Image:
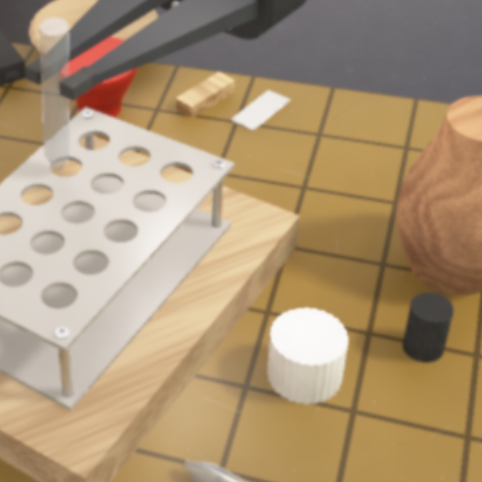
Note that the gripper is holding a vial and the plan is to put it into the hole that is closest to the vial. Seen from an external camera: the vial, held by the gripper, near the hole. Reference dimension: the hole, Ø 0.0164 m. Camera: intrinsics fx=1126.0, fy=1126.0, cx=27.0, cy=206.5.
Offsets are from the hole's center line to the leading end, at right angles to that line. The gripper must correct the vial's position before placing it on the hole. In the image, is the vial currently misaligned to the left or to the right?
To the left
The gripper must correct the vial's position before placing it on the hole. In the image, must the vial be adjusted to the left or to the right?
To the right
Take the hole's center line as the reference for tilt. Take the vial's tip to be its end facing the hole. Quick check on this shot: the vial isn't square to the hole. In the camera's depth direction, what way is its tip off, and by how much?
Away from the camera, 5°
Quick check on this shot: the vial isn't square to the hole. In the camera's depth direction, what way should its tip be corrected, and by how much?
Toward the camera, 5°
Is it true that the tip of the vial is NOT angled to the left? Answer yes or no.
no
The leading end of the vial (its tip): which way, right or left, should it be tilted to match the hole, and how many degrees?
Right, 2°
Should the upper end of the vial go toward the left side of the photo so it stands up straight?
Yes
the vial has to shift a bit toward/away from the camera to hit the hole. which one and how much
away, 3.0 mm
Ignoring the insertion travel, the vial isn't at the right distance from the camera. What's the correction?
Move it farther from the camera.
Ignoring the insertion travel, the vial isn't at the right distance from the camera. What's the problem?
It's too close to the camera.
